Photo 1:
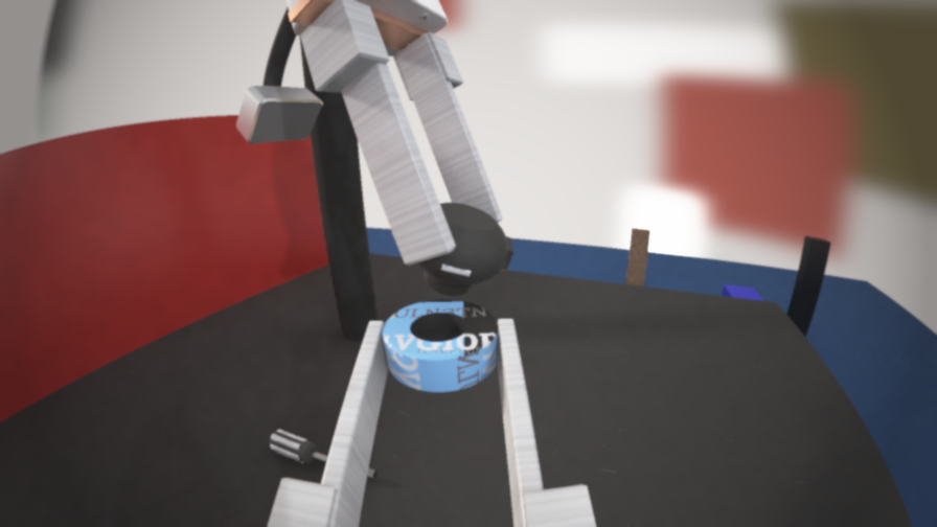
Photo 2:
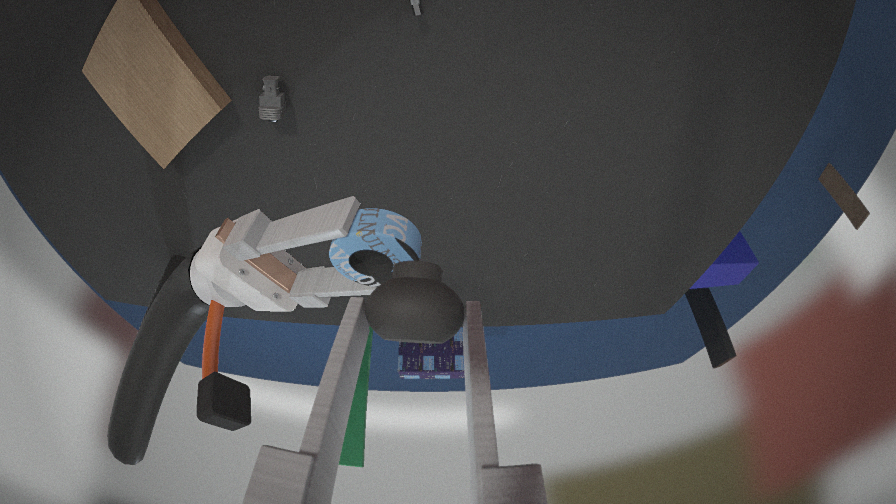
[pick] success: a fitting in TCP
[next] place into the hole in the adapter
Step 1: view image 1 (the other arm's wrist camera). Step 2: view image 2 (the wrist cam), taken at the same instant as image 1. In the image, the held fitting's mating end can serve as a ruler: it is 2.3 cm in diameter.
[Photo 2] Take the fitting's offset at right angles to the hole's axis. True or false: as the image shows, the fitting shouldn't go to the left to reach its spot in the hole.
False
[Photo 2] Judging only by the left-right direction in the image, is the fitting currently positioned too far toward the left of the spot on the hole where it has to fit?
No
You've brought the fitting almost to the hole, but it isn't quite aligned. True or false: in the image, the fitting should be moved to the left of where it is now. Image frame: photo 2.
True
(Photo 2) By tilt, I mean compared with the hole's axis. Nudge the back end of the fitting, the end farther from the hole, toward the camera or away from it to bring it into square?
Toward the camera
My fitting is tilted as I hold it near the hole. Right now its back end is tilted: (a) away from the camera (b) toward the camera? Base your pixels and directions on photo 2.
a
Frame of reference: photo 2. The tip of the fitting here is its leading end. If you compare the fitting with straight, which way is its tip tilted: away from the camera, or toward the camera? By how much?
Toward the camera, 19 degrees
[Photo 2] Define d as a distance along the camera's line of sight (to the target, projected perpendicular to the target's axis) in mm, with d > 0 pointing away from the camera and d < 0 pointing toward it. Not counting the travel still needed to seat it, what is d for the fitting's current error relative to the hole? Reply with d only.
-14.1
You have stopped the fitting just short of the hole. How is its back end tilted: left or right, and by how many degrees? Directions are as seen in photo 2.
Right, 2°
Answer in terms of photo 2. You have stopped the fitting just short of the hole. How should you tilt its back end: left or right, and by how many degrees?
Left, 2°
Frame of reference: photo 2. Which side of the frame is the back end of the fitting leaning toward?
Right
